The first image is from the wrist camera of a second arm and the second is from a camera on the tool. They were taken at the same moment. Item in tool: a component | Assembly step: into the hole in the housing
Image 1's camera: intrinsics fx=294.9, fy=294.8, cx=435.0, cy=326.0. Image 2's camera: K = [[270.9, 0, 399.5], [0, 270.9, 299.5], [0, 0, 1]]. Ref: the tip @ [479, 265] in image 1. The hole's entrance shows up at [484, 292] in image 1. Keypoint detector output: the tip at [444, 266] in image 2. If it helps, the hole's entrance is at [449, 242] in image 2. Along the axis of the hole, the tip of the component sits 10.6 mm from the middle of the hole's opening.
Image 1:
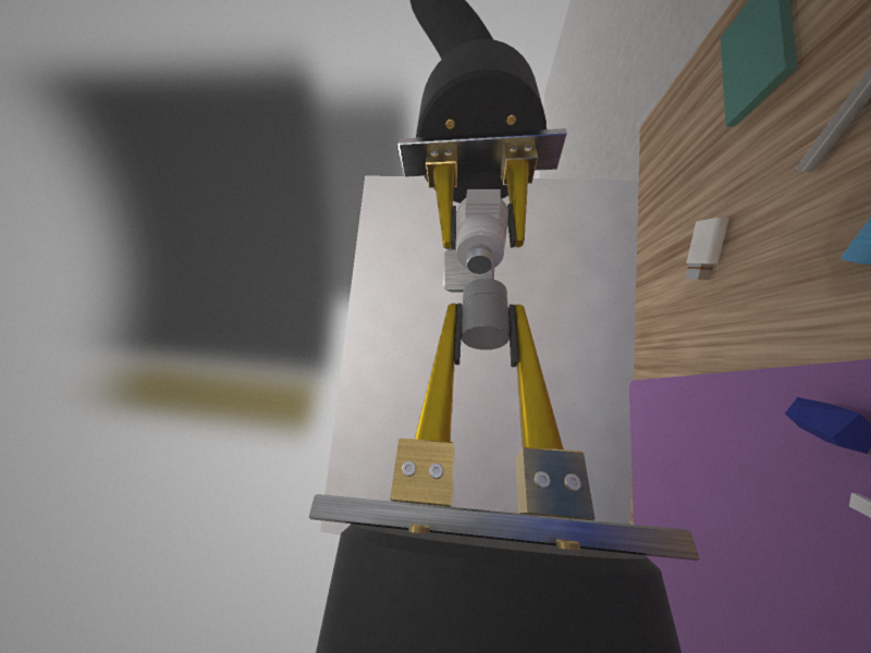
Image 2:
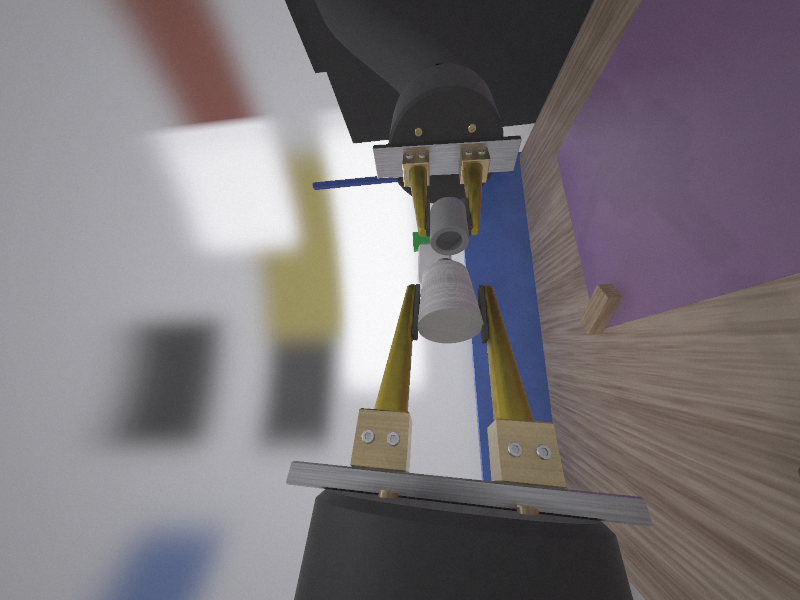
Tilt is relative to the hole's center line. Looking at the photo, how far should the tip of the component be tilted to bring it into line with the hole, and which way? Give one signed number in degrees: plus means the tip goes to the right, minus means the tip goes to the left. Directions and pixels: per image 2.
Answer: 2°
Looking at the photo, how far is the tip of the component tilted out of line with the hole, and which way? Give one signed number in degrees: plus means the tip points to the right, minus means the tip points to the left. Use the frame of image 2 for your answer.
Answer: -2°
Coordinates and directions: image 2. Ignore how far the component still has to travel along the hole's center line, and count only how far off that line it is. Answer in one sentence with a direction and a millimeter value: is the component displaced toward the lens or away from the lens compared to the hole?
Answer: It is displaced 6 mm away from the lens.
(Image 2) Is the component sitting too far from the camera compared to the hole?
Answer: Yes
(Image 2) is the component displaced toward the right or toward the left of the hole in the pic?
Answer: toward the left
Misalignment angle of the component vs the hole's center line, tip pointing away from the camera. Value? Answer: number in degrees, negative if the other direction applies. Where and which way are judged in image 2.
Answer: +2
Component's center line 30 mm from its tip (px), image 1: [481, 223]
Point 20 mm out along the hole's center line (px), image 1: [484, 260]
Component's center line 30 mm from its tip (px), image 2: [448, 316]
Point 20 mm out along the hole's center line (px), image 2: [451, 272]
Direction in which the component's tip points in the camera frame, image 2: [0.03, -0.78, 0.62]
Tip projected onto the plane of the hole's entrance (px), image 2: [443, 251]
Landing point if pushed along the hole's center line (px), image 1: [479, 283]
